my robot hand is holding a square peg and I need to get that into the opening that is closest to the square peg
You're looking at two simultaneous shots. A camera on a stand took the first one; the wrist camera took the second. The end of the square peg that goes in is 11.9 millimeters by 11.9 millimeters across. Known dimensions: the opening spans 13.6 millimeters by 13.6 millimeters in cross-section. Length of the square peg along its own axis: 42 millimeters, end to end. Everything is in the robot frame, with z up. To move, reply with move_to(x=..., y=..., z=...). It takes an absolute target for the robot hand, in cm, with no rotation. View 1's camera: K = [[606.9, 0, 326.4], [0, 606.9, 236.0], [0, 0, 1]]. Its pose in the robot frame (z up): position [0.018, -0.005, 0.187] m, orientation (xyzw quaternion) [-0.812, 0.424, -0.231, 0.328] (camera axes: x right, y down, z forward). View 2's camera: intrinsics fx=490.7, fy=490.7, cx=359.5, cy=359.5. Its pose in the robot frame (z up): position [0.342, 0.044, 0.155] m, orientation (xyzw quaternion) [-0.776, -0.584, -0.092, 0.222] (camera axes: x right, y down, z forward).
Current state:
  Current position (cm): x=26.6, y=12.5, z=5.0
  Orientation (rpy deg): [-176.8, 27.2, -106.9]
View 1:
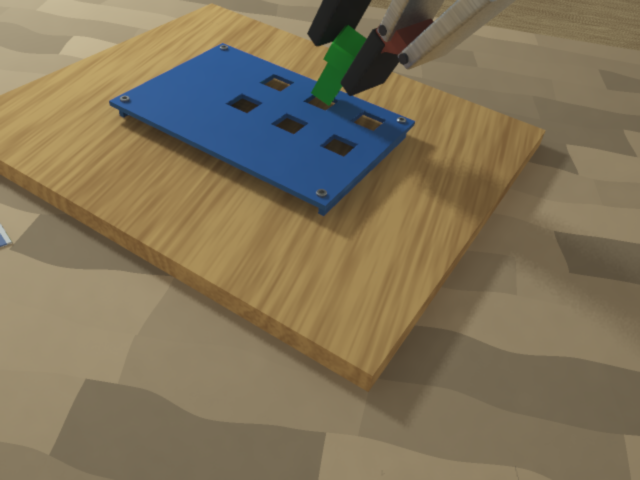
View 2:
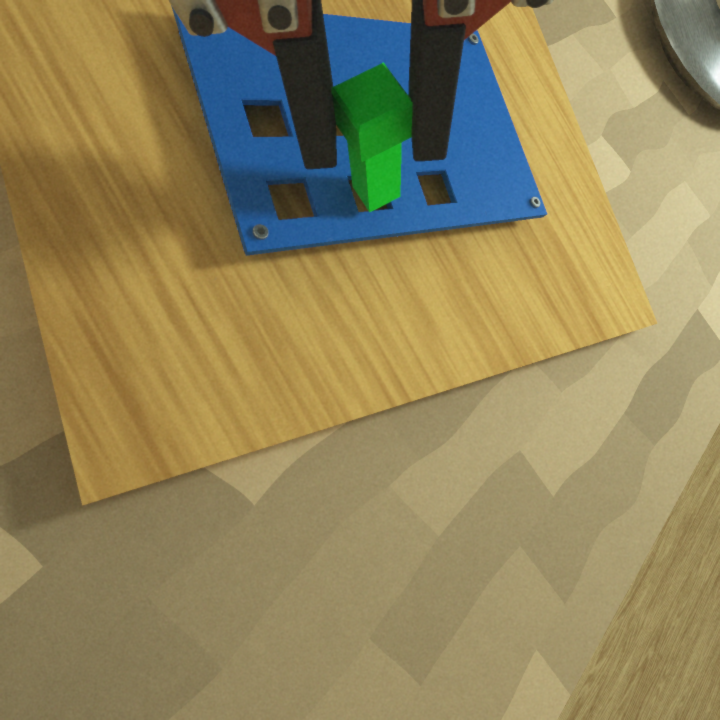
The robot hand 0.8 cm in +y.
move_to(x=26.6, y=13.3, z=5.0)
